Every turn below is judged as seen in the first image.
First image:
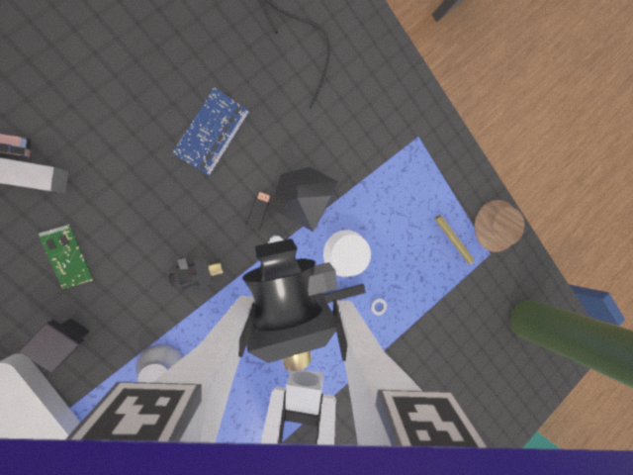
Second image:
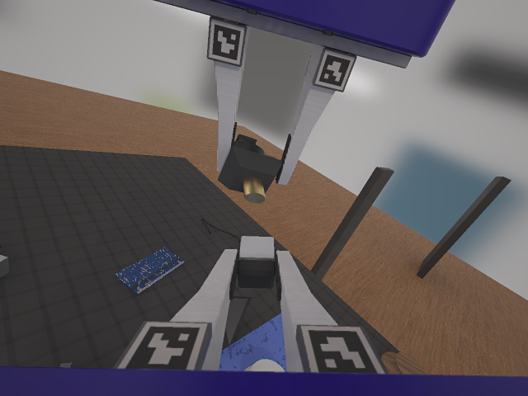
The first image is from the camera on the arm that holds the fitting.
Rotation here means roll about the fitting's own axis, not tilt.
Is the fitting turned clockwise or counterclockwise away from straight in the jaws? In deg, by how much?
counterclockwise, 13°

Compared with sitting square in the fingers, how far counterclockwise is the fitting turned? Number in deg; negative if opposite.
13

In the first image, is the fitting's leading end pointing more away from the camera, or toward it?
away
